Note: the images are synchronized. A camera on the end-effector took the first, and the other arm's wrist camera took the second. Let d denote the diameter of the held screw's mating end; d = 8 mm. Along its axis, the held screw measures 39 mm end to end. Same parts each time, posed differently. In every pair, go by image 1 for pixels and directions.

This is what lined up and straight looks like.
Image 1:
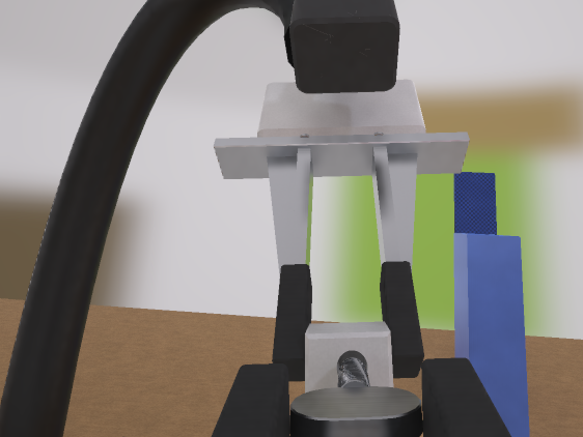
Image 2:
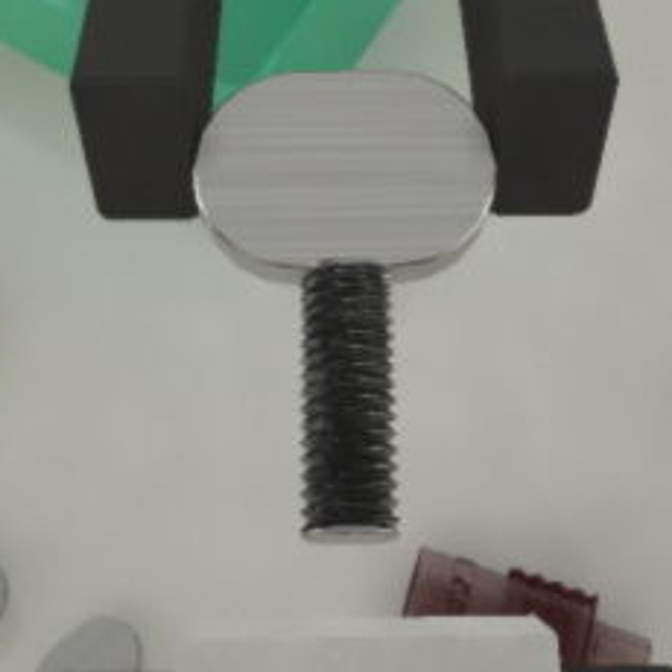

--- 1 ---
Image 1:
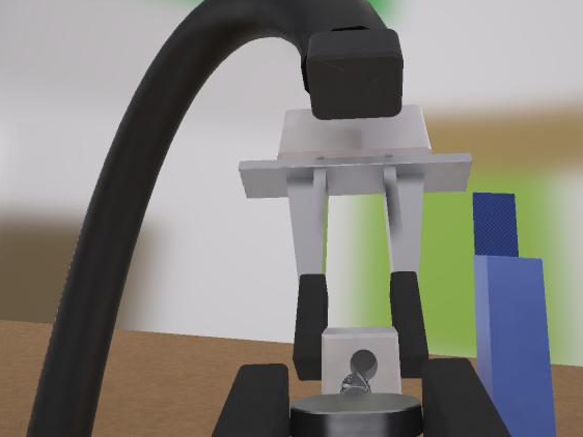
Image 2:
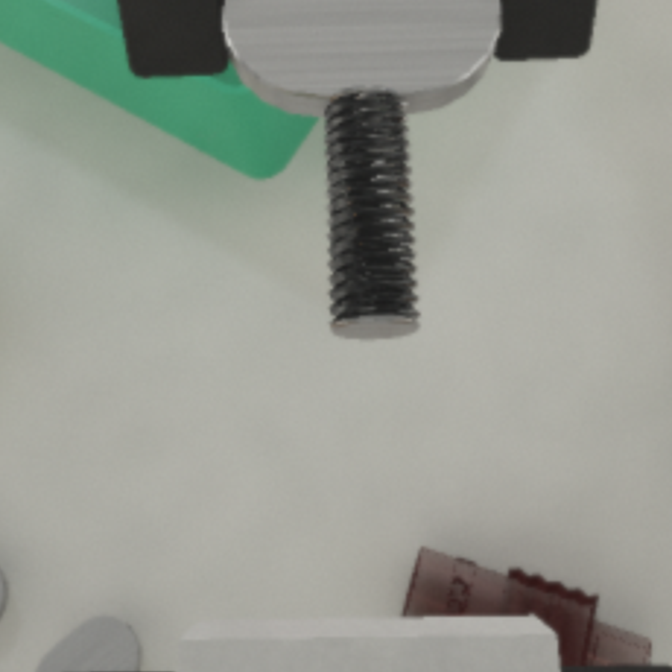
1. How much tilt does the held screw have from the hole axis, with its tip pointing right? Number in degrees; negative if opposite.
-1
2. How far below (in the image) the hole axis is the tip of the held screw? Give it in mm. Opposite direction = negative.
1.9
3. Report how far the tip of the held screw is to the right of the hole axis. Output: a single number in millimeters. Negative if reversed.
-2.4
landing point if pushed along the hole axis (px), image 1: [356, 371]
